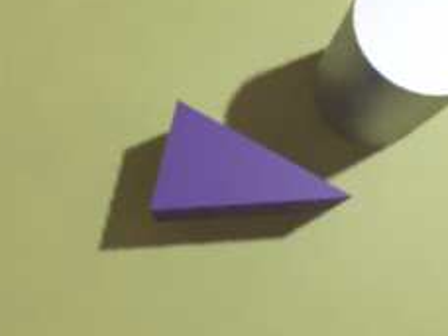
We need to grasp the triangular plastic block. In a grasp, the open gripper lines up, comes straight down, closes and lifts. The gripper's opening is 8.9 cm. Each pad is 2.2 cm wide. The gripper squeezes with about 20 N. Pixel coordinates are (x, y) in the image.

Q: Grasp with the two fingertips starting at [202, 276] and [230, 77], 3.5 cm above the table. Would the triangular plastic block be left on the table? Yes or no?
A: No
